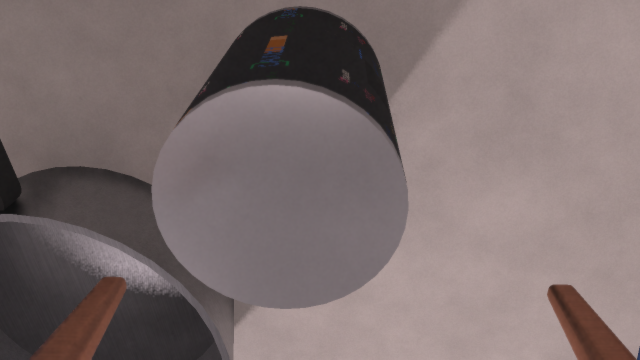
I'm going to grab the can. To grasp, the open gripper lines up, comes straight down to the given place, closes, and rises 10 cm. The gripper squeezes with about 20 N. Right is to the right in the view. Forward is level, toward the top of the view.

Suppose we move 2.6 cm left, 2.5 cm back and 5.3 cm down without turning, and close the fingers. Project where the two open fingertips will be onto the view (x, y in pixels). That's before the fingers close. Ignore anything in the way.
[114, 244] and [410, 249]

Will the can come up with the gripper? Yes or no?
No

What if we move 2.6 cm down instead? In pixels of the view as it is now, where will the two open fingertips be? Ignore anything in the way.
[155, 228] and [518, 234]

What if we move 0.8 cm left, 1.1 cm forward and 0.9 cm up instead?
[69, 269] and [532, 276]

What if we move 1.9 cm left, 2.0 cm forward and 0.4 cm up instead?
[27, 220] and [485, 227]

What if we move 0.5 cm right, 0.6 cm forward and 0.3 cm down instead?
[147, 258] and [569, 265]
